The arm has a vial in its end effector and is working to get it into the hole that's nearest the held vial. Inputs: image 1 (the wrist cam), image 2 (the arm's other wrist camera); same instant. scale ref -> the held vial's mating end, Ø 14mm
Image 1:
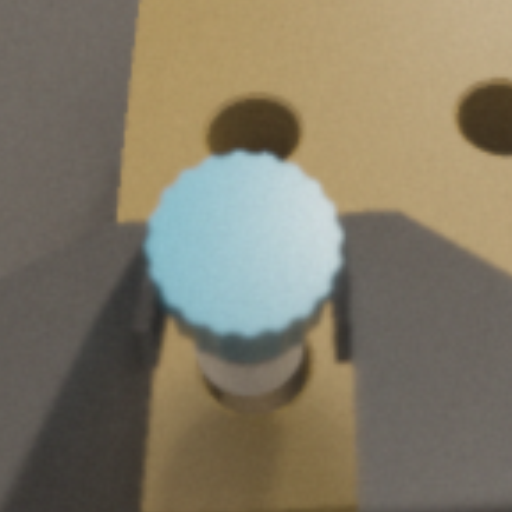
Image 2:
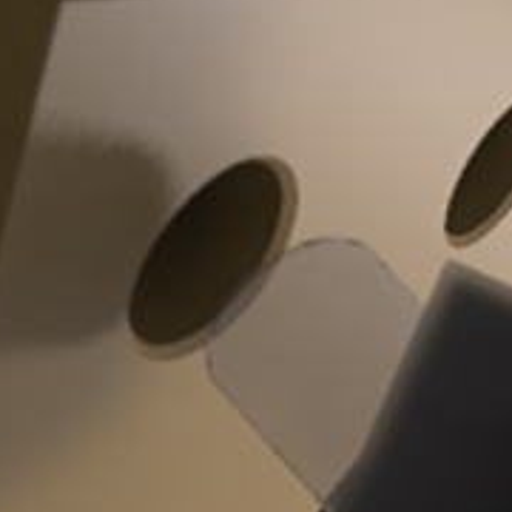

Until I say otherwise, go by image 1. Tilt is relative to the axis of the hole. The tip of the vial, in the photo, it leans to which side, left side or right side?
left
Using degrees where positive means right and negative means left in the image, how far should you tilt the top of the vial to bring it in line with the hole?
-3°
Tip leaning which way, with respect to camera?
Away from the camera.
